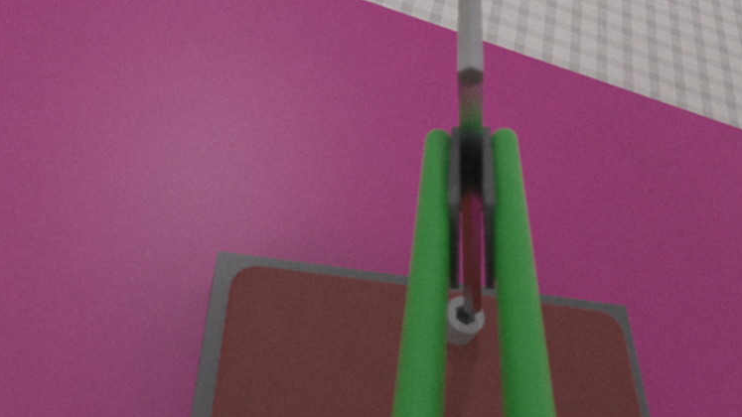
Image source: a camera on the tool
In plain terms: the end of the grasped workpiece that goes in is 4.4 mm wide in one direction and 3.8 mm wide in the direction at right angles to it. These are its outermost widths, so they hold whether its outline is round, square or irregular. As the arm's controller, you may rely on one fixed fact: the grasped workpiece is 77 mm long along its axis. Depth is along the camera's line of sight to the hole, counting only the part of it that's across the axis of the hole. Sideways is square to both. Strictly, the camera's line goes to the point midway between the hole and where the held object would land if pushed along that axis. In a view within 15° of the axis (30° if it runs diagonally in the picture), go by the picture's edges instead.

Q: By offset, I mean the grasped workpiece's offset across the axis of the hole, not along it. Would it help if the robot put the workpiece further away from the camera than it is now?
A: No

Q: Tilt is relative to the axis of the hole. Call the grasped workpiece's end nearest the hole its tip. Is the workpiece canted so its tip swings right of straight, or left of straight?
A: Right

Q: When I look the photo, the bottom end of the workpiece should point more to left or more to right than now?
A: left
